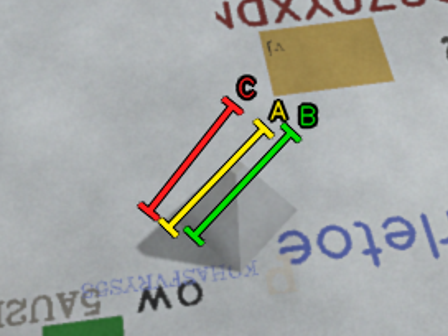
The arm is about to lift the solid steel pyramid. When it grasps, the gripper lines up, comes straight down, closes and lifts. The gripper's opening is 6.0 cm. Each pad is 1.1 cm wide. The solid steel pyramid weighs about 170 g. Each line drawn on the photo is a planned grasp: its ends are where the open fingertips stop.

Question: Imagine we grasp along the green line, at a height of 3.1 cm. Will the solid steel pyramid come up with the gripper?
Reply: Yes.
